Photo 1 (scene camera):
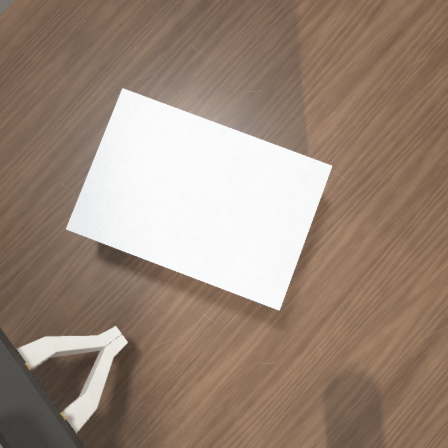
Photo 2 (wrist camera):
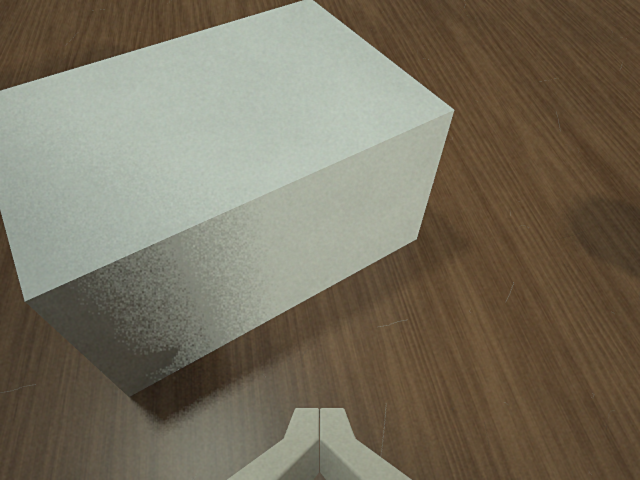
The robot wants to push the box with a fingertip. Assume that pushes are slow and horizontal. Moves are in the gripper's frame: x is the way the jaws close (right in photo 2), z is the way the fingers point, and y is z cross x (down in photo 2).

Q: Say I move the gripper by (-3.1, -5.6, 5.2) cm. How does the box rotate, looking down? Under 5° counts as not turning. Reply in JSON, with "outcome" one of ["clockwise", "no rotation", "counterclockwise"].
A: {"outcome": "no rotation"}

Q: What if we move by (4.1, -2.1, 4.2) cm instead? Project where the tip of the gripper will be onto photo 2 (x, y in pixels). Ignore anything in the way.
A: (428, 311)

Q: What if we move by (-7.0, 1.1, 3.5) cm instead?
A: (125, 403)

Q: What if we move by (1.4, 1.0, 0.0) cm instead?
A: (367, 458)

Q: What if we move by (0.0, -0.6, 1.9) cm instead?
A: (319, 375)

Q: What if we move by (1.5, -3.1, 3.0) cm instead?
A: (363, 293)
